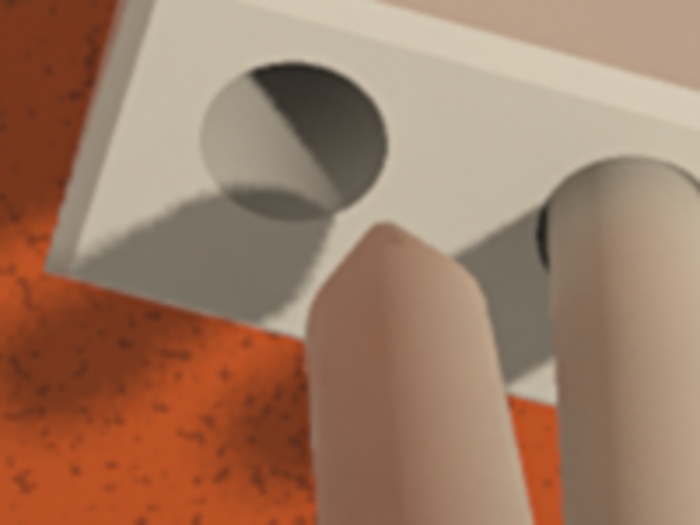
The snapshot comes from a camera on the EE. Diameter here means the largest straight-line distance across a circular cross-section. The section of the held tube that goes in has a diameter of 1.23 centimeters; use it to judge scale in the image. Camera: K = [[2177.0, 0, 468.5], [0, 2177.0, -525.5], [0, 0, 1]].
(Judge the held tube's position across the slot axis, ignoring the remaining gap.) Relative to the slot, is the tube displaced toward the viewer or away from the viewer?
Away from the viewer

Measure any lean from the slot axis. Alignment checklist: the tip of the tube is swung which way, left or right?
left

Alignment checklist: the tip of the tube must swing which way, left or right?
right

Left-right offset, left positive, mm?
-7.2 mm

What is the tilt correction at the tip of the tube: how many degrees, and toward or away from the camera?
8° toward the camera

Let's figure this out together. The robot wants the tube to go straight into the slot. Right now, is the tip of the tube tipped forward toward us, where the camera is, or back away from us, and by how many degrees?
Back away from us, 8 degrees.

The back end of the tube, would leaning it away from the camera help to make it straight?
Yes
